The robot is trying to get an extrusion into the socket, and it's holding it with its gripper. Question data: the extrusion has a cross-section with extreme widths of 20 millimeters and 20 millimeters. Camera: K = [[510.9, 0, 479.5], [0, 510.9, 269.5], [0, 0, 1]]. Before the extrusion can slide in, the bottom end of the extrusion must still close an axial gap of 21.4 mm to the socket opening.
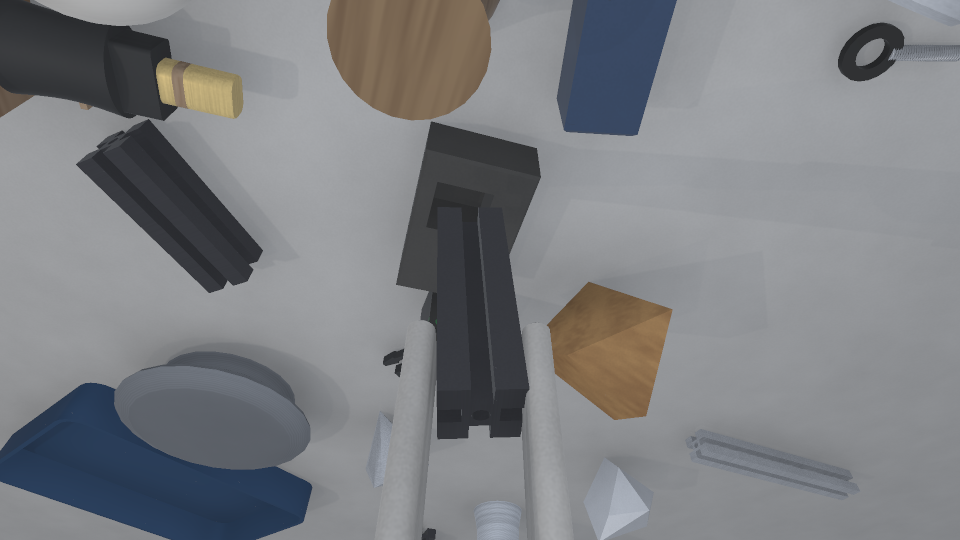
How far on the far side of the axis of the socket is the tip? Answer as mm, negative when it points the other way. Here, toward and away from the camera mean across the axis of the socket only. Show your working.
Tip at [468, 232], socket at [459, 211]
Gap along the axis ≈ 21.4 mm
Pushed straight in, it lands at [470, 195]
Its miss has a component of 16.9 px toward the camera
Scale that way ≈ 2.3 px/mm
Offset = 16.9 / 2.3 = 7.3 mm
Answer: -7.3
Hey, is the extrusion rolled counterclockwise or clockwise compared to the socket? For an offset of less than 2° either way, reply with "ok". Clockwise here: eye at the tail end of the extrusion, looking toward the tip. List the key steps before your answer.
Across its tip, its midline runs from [437, 232] to [499, 232]
Matched to the socket, that would run from [438, 227] to [498, 237]
So it's rolled about 12° counterclockwise
Answer: Counterclockwise
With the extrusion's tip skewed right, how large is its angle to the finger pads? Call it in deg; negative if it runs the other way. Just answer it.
-4
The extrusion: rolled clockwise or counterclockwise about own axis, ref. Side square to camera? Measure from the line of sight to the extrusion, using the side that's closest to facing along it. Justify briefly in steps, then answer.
Across its tip, its midline runs from [437, 232] to [499, 232]
Square to the camera, that would run from [437, 234] to [499, 230]
So it's rolled about 5° clockwise
Answer: Clockwise
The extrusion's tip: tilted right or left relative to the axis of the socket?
Left
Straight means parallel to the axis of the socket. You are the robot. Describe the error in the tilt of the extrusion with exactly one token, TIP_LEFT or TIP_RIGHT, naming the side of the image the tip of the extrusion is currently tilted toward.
TIP_LEFT
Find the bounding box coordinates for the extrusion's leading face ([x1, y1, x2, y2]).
[437, 207, 501, 256]
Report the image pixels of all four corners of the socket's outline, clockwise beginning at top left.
[437, 181], [494, 195], [479, 238], [426, 227]
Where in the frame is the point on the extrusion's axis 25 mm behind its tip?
[472, 286]
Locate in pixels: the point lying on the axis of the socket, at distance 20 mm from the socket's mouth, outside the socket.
[456, 246]
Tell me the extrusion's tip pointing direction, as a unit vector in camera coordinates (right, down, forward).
[-0.06, -0.67, 0.74]
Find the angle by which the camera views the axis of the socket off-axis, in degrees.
36
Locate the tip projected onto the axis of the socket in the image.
[456, 249]
